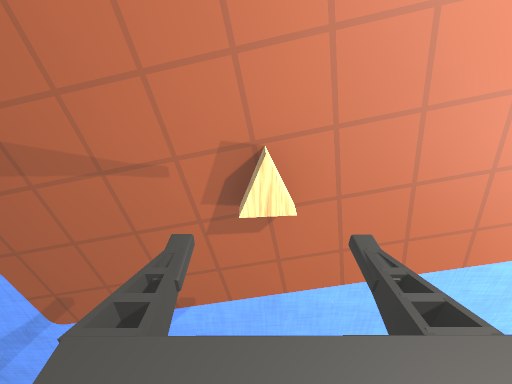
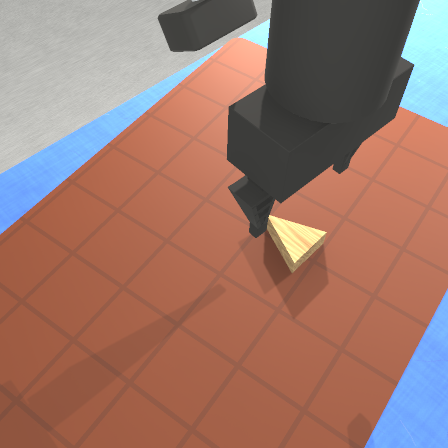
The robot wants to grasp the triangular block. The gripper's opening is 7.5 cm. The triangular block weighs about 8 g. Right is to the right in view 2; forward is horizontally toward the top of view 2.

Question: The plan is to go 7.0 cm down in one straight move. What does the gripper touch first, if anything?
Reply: The table
